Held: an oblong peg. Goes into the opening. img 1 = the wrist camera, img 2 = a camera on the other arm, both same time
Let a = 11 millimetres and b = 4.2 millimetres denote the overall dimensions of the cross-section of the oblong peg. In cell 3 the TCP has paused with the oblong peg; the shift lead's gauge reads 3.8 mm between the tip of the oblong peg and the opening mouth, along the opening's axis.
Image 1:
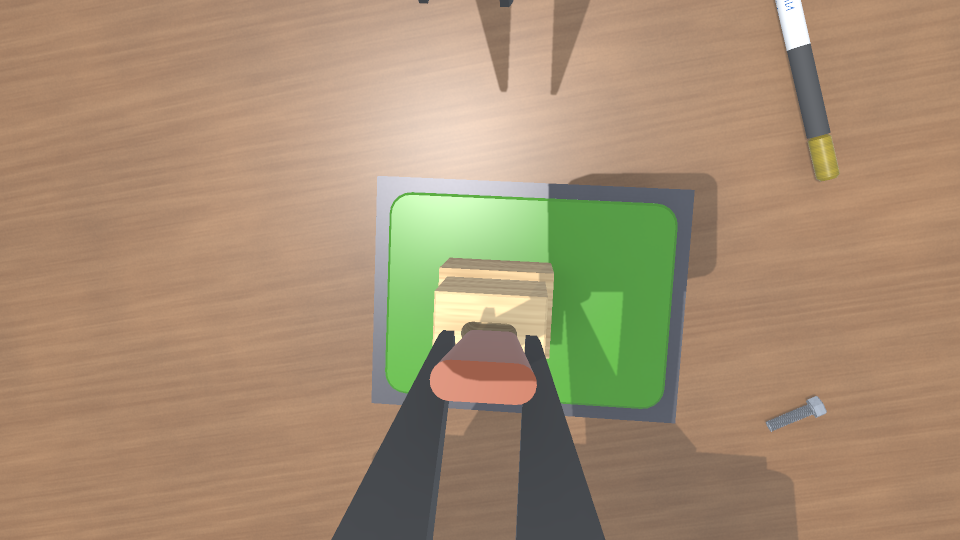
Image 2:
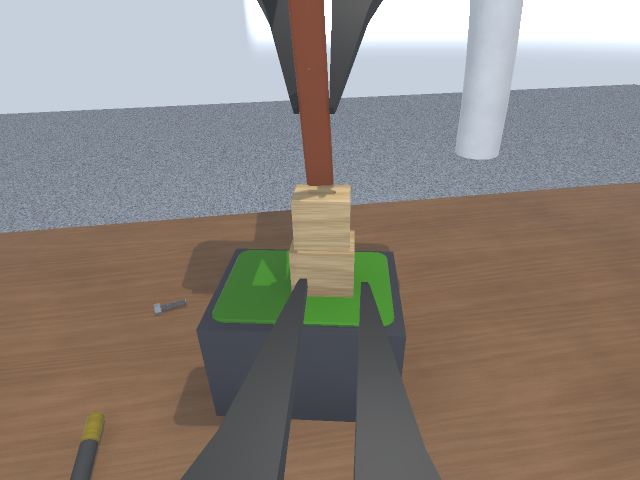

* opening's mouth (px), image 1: (489, 334)
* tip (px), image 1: (491, 341)
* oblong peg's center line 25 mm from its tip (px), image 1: (489, 350)
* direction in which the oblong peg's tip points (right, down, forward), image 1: [0.03, 0.04, 1.00]
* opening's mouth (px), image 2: (322, 192)
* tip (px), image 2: (320, 182)
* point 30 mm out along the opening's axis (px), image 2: (320, 117)
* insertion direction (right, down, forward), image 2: [0.02, 0.86, 0.51]
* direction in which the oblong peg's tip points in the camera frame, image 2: [0.06, 0.77, 0.64]
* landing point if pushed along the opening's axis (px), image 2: (320, 191)
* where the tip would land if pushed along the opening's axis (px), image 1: (492, 337)

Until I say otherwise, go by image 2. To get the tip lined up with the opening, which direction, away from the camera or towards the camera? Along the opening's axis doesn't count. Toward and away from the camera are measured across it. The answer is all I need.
towards

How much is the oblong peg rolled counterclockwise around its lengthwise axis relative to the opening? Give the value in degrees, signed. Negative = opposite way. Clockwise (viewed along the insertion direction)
0

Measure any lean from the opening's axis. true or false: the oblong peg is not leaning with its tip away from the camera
false

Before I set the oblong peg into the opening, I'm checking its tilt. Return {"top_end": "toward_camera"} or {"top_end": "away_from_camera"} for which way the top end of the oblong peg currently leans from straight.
{"top_end": "toward_camera"}

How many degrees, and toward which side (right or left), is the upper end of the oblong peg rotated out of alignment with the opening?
3° to the left

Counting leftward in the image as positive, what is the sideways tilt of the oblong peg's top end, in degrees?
3°

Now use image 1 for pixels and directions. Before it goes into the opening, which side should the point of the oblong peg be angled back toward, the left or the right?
It should be angled back toward the right.

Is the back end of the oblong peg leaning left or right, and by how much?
Right, 2°
